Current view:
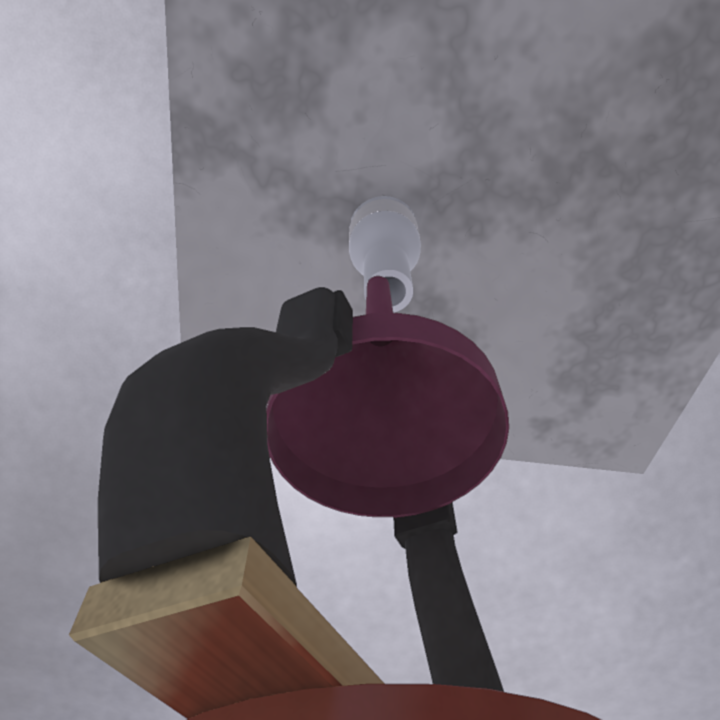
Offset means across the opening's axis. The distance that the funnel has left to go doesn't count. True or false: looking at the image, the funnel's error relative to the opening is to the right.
False

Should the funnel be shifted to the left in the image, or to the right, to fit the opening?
It should be shifted to the right.

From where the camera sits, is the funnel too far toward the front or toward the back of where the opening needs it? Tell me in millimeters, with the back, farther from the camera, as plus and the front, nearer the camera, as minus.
-8.5 mm

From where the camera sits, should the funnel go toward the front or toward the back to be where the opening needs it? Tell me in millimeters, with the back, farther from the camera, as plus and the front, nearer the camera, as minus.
+8.5 mm
